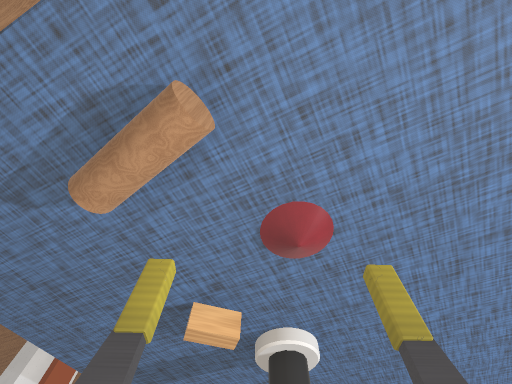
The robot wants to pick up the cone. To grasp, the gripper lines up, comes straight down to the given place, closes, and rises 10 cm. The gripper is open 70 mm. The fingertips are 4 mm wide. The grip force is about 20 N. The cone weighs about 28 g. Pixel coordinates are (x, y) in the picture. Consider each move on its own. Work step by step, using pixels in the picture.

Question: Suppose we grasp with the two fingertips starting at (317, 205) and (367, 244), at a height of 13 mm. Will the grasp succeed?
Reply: Way in: clear.
Between the pads: nothing. They close 25 mm to the side of it.
Answer: No.

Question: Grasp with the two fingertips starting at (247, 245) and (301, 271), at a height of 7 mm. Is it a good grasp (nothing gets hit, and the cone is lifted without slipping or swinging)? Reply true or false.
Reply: Way in: clear.
Between the pads: nothing. They close 5 mm short of it.
Answer: false
